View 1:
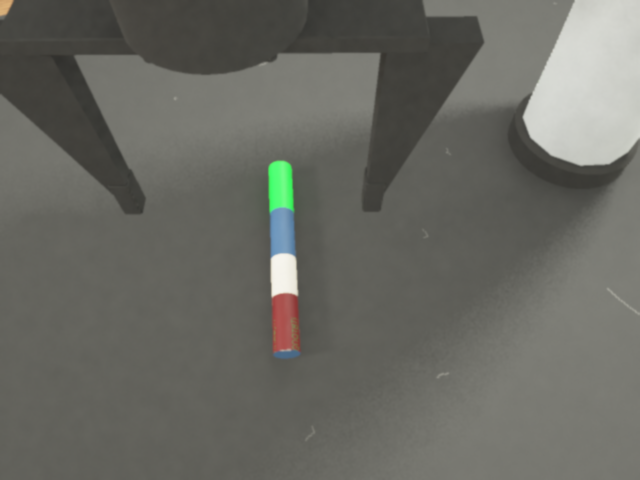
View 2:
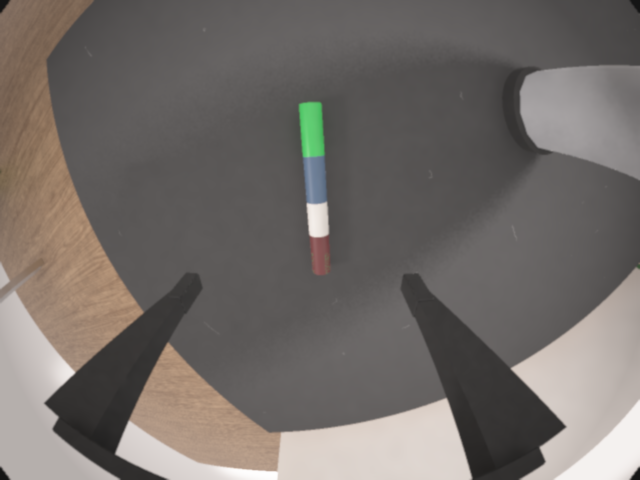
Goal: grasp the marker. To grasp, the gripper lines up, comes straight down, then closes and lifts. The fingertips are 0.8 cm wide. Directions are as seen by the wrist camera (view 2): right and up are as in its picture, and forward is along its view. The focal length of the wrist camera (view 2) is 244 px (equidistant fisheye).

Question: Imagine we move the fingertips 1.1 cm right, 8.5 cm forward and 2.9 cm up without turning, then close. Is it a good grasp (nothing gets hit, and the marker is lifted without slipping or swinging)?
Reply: Yes

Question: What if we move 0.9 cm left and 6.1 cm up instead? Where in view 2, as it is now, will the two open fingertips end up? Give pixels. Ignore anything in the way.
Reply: [189, 169] and [382, 162]

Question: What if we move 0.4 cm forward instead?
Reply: [204, 279] and [398, 280]

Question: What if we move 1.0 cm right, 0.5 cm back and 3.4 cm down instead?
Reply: [219, 345] and [417, 345]

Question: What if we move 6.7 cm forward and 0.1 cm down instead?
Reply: [240, 268] and [373, 268]
